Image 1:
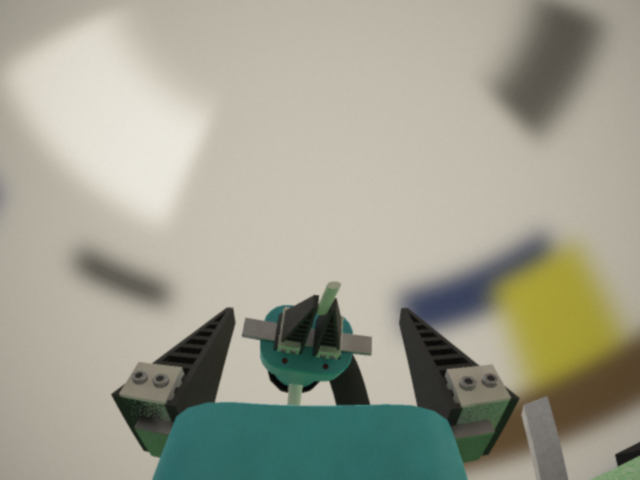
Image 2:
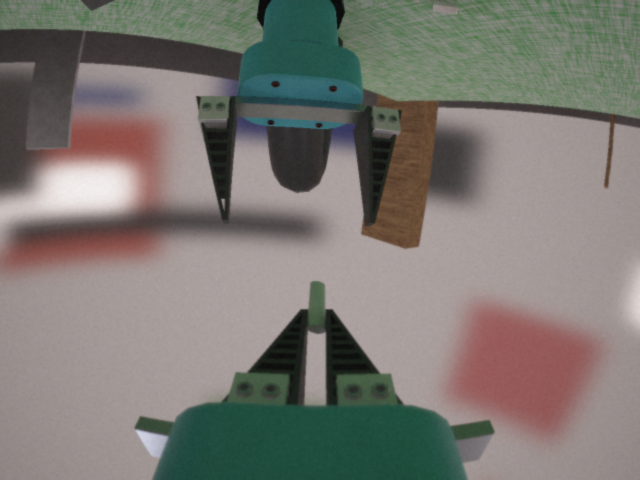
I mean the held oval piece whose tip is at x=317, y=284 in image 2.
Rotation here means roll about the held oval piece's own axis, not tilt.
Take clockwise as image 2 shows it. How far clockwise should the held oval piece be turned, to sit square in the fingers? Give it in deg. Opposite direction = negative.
-15

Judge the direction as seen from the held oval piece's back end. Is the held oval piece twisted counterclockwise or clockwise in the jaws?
clockwise

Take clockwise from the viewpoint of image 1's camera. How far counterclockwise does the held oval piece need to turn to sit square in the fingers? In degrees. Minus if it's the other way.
-15

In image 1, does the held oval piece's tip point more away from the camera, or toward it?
toward

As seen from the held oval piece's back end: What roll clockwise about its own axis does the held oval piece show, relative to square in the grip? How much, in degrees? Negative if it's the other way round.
15
